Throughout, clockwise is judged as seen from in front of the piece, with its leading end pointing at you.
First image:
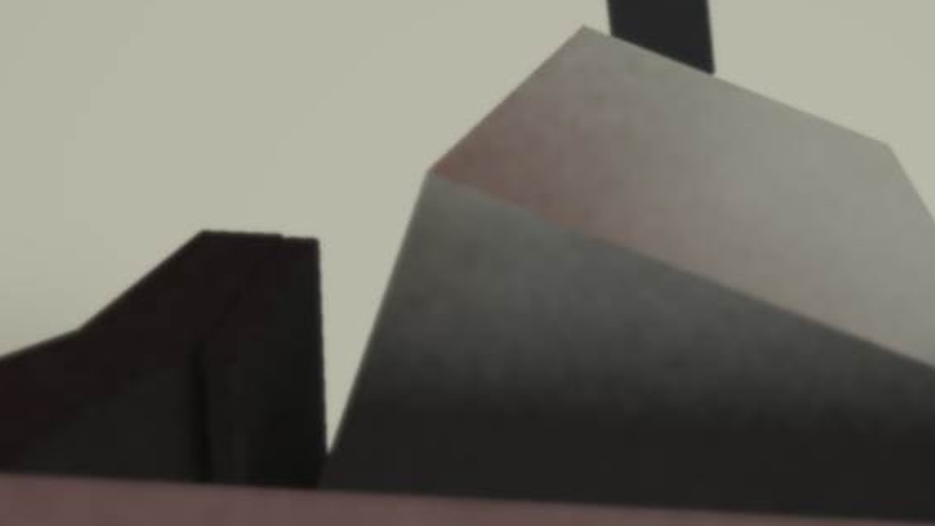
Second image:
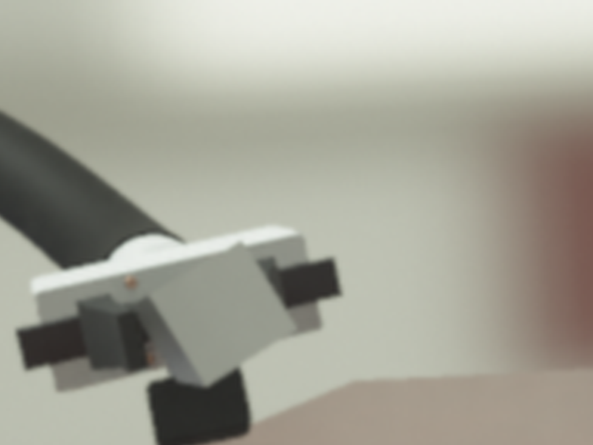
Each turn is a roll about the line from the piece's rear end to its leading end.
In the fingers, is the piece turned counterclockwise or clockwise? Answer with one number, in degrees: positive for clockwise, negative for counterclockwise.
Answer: -18
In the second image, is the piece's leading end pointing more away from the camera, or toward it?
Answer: toward
